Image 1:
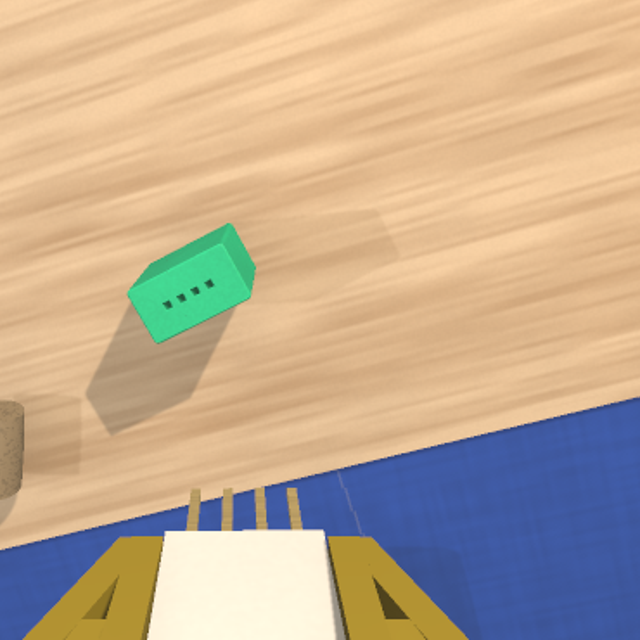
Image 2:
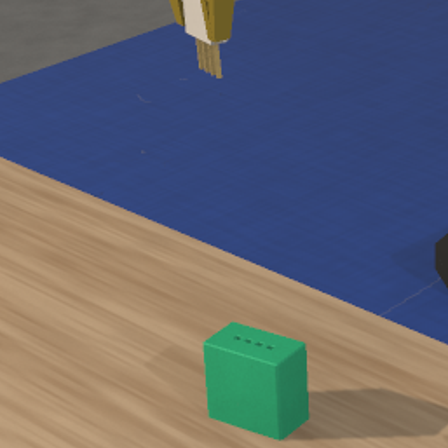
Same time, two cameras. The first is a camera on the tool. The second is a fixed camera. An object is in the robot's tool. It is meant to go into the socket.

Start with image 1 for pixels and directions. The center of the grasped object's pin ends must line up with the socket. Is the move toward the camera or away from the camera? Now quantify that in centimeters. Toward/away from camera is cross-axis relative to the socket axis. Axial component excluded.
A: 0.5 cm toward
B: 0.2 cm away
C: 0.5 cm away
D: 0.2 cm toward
C
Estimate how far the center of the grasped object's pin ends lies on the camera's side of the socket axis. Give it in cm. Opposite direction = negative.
0.5
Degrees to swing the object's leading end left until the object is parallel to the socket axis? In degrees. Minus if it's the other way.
-4
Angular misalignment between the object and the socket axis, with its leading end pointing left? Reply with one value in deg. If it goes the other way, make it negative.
4
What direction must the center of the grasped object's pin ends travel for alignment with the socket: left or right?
left
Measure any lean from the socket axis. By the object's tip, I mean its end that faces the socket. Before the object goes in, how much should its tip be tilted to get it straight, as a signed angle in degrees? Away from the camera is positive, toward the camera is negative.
-2°
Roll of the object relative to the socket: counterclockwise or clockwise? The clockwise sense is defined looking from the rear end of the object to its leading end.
clockwise
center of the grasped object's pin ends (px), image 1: (243, 492)
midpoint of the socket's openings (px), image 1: (188, 295)
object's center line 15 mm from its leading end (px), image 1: (245, 595)
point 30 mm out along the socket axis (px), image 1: (162, 348)
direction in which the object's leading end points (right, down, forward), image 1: [-0.01, -0.19, 0.98]
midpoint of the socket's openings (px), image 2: (254, 342)
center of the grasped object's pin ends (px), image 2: (210, 73)
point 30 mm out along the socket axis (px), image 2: (248, 239)
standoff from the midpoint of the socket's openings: 7.0 cm
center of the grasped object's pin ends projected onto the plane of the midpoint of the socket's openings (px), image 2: (226, 317)
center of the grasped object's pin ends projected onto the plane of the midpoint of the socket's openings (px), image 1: (264, 296)
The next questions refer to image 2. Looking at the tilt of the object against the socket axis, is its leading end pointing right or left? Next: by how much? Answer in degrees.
right, 2°
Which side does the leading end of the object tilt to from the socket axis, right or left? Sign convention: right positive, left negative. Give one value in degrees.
2
